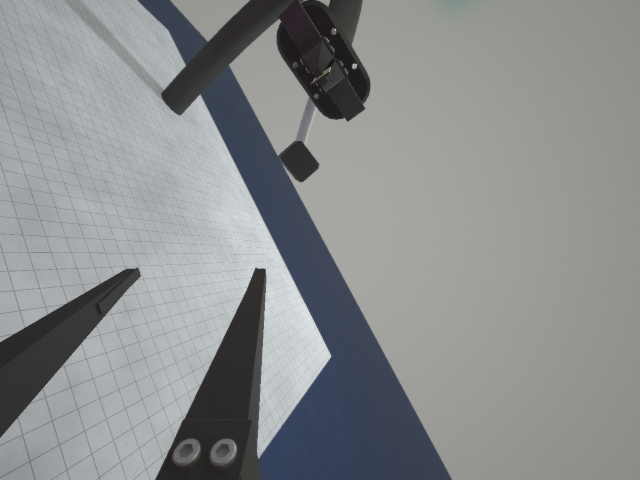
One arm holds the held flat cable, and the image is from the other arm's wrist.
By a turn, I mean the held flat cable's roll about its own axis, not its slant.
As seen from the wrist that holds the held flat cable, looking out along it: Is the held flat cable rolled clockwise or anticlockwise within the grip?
Anticlockwise
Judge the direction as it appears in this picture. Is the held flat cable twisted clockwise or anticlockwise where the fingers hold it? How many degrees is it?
Clockwise, 4°
